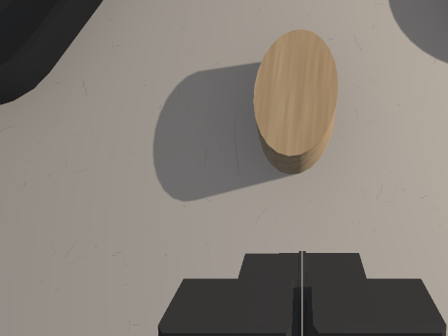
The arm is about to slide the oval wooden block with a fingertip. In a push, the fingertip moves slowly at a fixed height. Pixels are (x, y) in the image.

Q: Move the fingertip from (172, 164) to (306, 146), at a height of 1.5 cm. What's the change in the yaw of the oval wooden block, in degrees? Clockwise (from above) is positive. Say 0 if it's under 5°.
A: -45

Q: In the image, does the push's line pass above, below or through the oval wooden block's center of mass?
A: Below it

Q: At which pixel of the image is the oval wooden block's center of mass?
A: (296, 101)

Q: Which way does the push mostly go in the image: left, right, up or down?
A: right
